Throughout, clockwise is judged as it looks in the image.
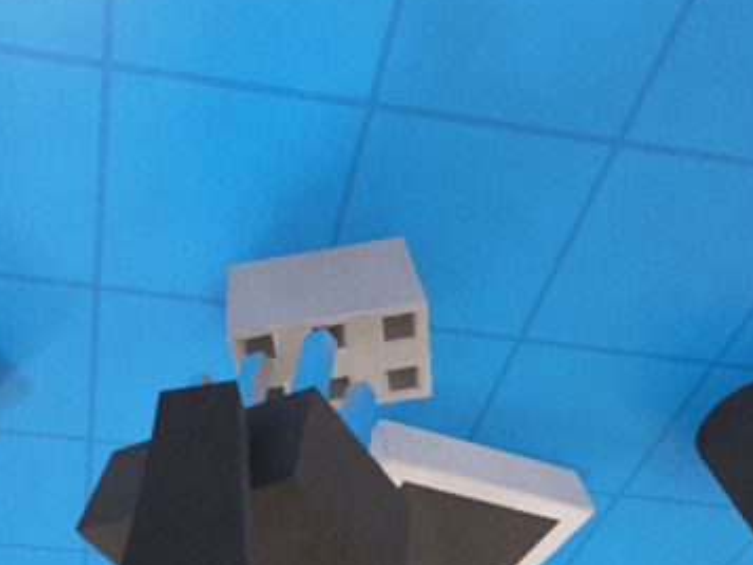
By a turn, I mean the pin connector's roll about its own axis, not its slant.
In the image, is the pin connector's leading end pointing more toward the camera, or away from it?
Away
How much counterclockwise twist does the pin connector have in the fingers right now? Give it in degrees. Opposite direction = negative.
25
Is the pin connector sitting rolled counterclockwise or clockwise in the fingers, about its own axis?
Counterclockwise
